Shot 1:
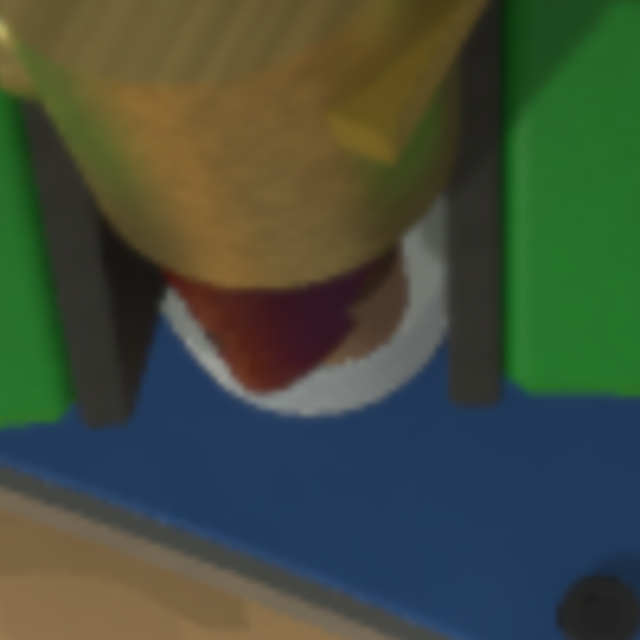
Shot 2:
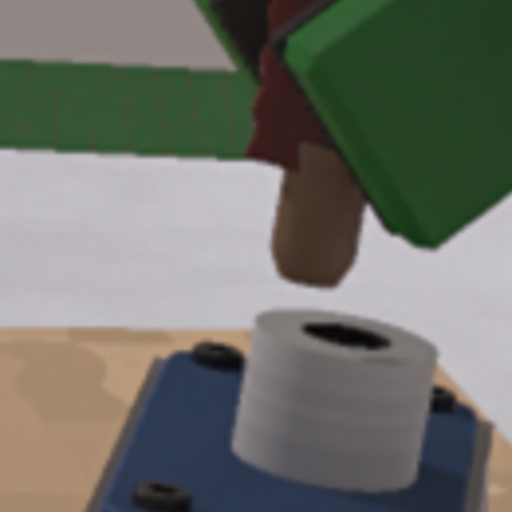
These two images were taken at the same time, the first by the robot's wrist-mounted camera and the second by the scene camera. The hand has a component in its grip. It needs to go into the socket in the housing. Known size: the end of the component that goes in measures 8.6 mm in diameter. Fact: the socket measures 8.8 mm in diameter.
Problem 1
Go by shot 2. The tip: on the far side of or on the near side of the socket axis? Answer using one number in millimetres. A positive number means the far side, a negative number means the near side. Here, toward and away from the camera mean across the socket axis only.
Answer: -5.1
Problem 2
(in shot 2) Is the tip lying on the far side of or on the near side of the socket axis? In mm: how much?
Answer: near side, 5.1 mm
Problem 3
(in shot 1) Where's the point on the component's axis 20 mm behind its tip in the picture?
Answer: [301, 205]
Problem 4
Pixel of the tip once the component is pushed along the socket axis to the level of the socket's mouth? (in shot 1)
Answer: [344, 329]
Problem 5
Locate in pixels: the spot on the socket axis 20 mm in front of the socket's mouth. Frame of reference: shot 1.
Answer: [256, 132]
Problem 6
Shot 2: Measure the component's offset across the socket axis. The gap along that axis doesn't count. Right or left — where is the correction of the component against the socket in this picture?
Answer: Right
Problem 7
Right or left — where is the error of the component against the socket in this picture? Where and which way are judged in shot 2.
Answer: Left
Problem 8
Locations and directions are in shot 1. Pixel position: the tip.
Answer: [336, 306]
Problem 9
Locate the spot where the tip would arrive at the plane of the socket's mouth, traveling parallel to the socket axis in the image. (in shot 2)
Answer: [297, 339]
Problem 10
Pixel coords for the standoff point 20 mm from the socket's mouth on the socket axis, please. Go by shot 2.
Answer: [383, 138]
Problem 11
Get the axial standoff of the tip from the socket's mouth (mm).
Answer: 6.0 mm
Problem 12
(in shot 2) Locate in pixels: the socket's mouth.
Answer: [346, 335]
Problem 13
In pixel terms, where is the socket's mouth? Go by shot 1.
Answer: [297, 237]
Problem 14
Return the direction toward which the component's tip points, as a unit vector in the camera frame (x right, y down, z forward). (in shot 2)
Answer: [-0.18, 0.93, 0.33]
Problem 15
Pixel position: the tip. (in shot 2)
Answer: [308, 280]
